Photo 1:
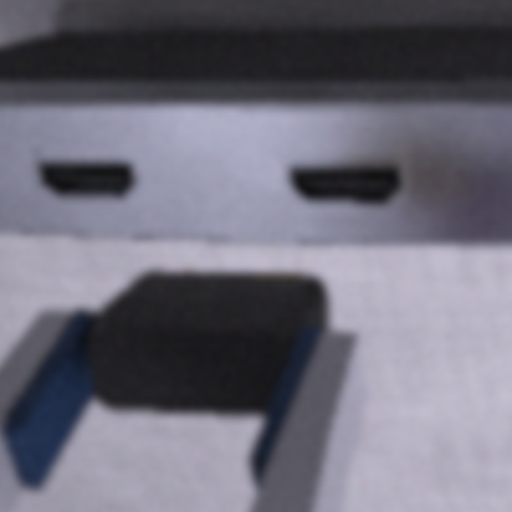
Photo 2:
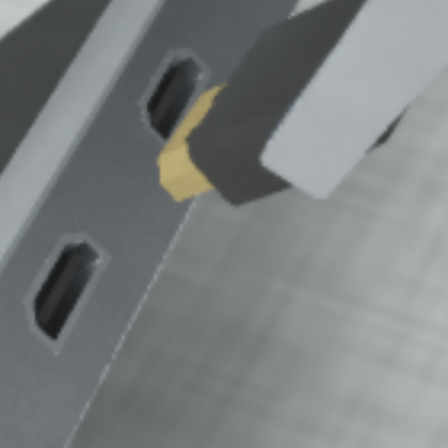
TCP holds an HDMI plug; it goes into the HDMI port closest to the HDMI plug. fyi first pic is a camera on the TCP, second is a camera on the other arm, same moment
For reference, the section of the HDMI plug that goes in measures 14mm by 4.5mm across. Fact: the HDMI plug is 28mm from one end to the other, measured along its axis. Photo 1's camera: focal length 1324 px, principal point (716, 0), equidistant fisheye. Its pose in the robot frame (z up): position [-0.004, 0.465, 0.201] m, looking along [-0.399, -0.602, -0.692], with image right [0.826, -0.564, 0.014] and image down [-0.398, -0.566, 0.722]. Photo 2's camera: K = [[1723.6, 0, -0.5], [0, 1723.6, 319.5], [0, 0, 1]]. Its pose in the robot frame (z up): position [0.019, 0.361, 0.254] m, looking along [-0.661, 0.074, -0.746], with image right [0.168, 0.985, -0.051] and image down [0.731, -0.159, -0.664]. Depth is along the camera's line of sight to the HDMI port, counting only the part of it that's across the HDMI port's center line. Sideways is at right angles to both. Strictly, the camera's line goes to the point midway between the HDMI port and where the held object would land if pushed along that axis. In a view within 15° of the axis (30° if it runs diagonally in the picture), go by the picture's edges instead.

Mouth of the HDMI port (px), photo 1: (345, 184)
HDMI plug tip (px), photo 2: (193, 140)
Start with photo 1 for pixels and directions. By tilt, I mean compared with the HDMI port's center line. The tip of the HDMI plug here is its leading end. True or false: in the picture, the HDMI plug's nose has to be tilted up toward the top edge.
True
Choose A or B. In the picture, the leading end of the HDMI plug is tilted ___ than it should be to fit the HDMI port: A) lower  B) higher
A
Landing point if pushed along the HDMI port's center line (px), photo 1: (321, 228)
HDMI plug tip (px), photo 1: (250, 291)
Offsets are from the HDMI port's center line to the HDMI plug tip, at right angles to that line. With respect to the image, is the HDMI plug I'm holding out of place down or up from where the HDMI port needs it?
down
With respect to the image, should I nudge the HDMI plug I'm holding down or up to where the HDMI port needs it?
up
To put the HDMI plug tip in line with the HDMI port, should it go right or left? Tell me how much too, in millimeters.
3.4 mm right
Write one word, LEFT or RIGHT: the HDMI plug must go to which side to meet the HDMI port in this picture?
RIGHT
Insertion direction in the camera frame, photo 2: [-0.56, 0.32, 0.76]
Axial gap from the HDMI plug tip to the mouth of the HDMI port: 26.8 mm
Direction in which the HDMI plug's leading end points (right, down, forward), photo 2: [-0.54, 0.18, 0.82]
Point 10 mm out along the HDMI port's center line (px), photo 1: (322, 203)
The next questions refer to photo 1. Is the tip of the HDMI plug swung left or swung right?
It's swung left.
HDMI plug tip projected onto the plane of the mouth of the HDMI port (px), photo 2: (41, 233)
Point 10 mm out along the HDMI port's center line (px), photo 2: (118, 255)
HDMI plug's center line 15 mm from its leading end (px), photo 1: (220, 330)
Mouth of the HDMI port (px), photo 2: (64, 285)
